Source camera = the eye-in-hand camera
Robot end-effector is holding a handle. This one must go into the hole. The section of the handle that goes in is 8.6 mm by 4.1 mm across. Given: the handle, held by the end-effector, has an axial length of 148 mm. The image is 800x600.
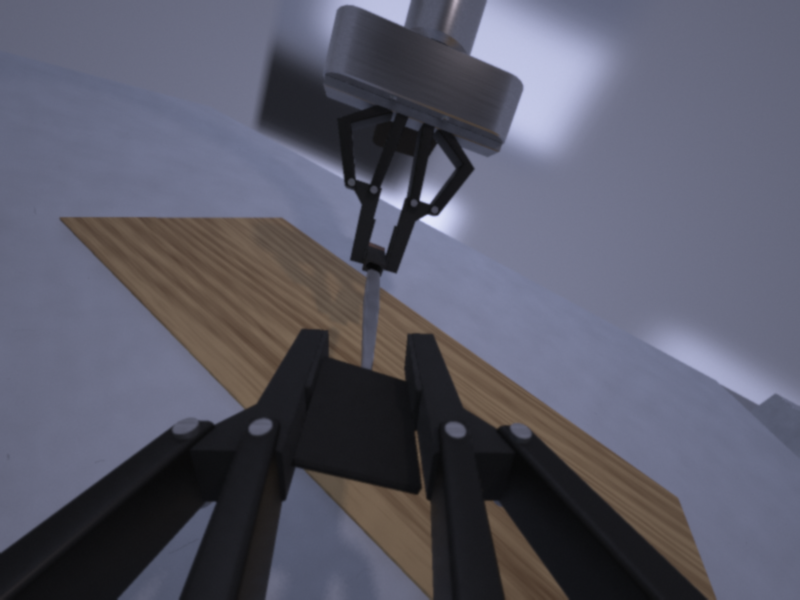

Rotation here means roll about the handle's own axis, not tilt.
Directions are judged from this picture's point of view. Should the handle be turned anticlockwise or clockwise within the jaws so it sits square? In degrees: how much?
Anticlockwise, 18 degrees
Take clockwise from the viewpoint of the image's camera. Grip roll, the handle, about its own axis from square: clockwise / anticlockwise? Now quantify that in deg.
Clockwise, 18 degrees
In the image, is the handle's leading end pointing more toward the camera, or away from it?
Away
